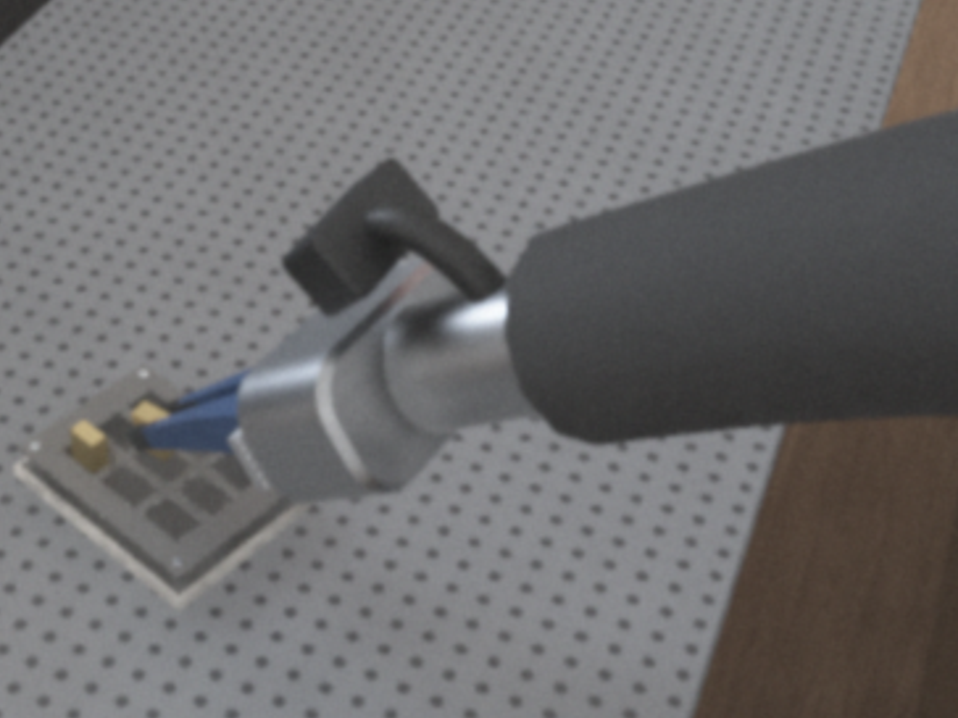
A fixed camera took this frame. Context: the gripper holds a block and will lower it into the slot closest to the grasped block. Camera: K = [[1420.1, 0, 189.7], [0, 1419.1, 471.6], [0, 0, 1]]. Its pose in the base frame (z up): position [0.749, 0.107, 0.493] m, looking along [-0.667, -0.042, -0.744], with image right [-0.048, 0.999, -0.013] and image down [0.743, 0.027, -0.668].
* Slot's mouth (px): [162, 461]
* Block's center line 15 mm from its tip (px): [154, 427]
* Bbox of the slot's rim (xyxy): [135, 440, 190, 482]
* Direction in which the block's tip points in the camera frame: [0.10, 0.60, 0.79]
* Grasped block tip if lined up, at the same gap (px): [162, 453]
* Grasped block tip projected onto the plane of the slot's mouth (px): [158, 456]

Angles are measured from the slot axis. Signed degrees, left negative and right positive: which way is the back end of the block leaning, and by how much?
-5°

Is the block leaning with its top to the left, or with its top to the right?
Top to the left

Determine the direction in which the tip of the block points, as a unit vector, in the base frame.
[-0.09, 0.09, -0.99]

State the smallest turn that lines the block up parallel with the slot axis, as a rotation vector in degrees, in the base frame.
[-5, -5, 0]

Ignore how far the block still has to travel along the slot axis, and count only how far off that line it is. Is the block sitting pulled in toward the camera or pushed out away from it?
Pushed out away from the camera, 2.8 mm.

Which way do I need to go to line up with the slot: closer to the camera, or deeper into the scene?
Closer to the camera.
